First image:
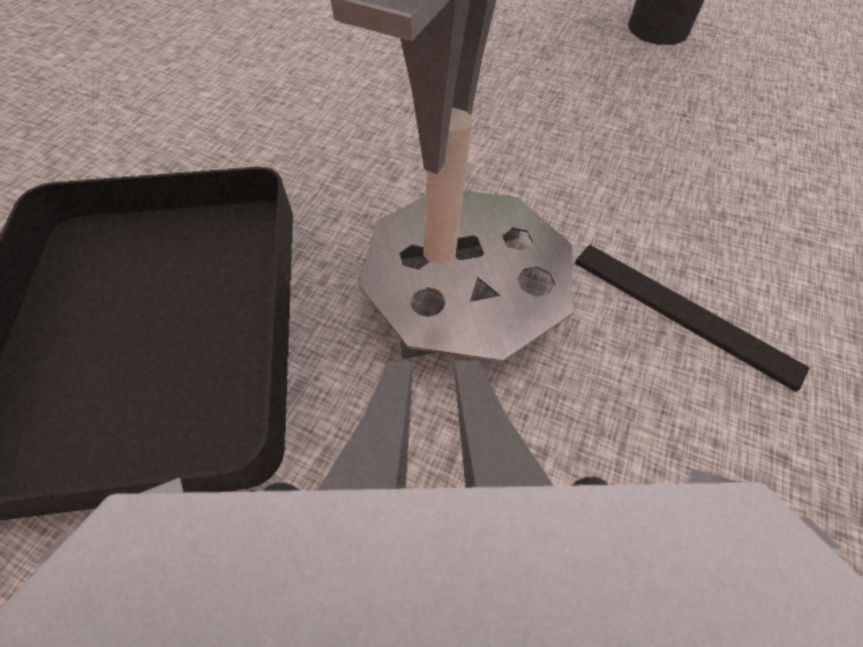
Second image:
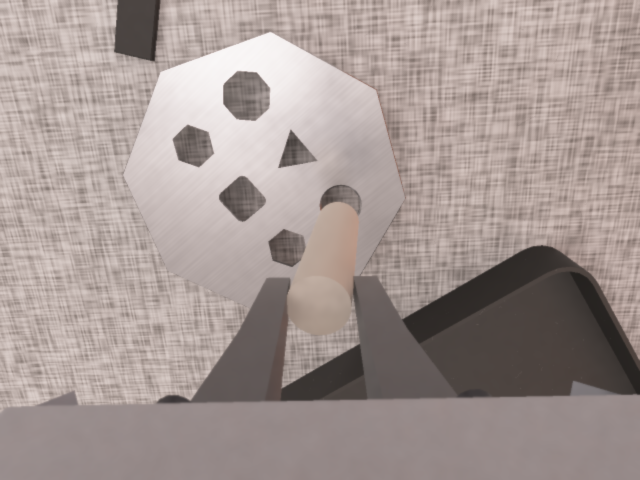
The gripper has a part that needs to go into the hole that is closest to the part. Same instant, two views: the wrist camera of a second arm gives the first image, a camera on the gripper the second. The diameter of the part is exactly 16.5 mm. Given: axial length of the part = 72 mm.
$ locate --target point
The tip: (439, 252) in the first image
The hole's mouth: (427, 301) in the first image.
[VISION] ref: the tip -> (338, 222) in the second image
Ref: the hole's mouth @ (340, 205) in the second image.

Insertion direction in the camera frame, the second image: [0.02, -0.33, 0.94]
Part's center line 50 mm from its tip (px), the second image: (326, 271)
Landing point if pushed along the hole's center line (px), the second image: (336, 195)
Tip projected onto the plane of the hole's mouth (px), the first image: (437, 302)
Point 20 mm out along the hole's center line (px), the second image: (341, 216)
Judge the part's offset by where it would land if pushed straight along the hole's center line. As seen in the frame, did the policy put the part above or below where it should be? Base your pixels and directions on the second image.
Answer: Above
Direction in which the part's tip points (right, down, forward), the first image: [-0.05, 0.59, 0.81]
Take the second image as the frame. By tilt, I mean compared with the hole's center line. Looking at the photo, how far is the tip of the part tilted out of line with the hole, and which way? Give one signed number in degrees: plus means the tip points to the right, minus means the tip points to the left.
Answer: 5°
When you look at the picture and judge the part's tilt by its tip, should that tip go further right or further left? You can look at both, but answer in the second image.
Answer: The tip should go further left.
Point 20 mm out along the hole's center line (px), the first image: (428, 281)
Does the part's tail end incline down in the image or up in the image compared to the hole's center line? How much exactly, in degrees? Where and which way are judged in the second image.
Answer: 0 deg
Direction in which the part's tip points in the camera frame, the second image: [0.11, -0.33, 0.94]
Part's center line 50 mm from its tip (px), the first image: (446, 168)
